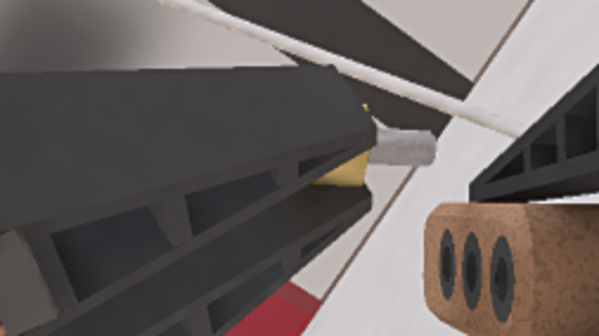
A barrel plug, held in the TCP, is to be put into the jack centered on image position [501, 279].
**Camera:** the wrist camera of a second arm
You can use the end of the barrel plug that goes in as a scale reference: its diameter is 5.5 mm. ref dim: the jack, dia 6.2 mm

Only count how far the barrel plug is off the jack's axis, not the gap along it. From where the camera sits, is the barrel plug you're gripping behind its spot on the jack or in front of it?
Behind

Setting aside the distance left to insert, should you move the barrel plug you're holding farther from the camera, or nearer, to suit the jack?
Nearer

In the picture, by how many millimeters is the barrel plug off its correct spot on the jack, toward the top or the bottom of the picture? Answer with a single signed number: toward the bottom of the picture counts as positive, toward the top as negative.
-18.4 mm

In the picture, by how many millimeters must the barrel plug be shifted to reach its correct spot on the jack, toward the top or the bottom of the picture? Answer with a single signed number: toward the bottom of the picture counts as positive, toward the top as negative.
+18.4 mm

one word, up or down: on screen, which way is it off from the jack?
up
